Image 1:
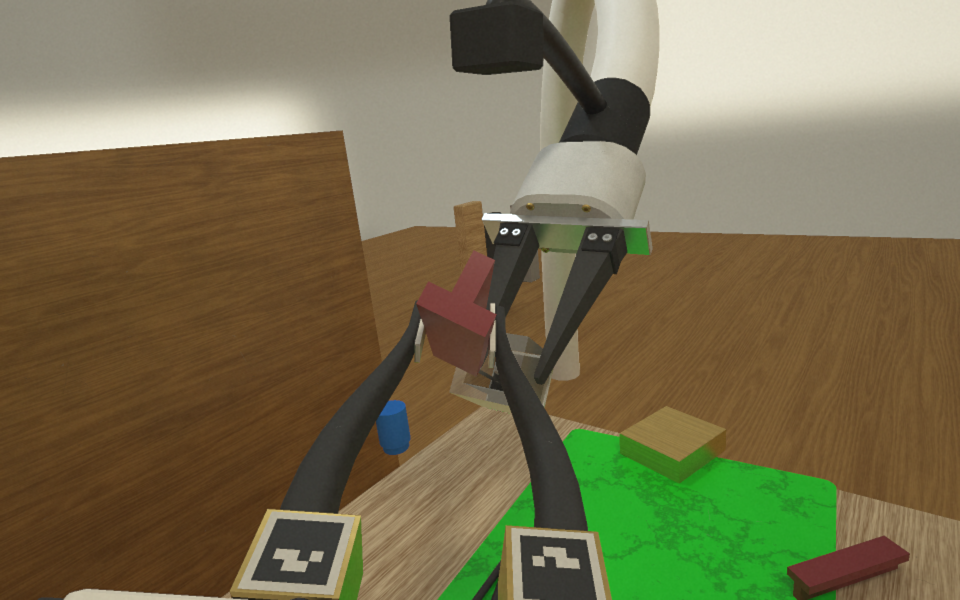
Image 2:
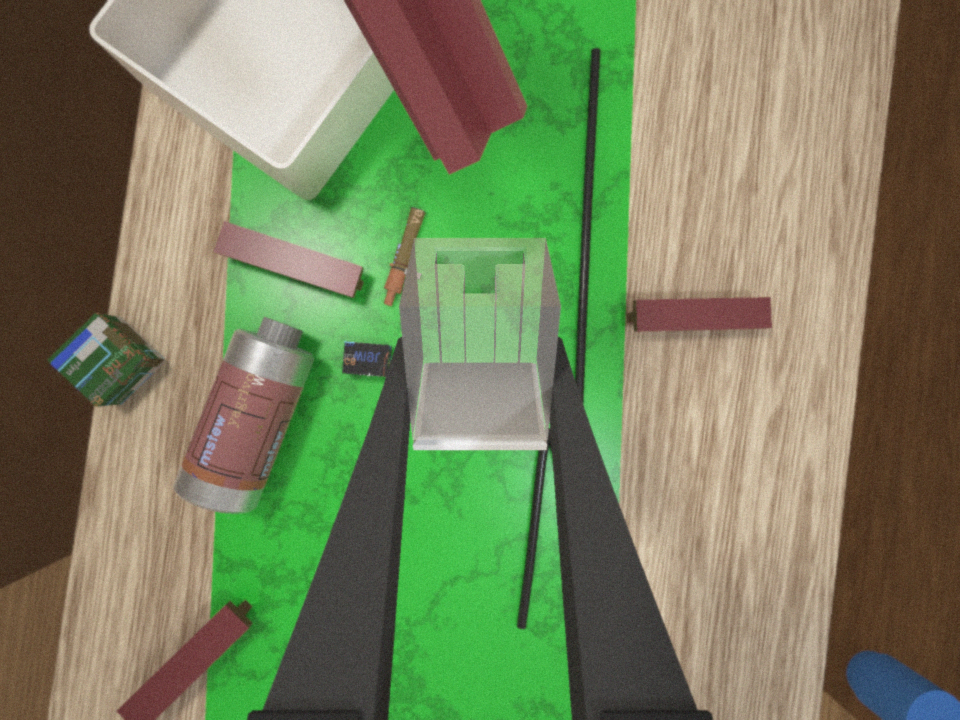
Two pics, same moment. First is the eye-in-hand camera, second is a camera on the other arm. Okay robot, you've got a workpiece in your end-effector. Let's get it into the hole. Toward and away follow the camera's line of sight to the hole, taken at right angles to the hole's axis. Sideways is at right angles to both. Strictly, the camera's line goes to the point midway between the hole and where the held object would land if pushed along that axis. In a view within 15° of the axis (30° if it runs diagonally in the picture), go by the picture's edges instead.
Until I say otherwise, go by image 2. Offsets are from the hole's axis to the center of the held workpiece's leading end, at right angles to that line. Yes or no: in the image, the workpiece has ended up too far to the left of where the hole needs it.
Yes
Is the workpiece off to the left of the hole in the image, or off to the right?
It's off to the left.
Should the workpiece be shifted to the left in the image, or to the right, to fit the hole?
It should be shifted to the right.
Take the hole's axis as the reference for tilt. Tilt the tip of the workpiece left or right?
Left
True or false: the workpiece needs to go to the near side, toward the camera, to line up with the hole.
False
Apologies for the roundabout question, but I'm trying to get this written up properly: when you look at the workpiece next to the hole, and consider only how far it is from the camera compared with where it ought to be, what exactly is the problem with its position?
It's too close to the camera
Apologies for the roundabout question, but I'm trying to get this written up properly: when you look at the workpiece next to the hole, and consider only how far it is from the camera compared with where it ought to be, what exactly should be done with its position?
Move it farther from the camera
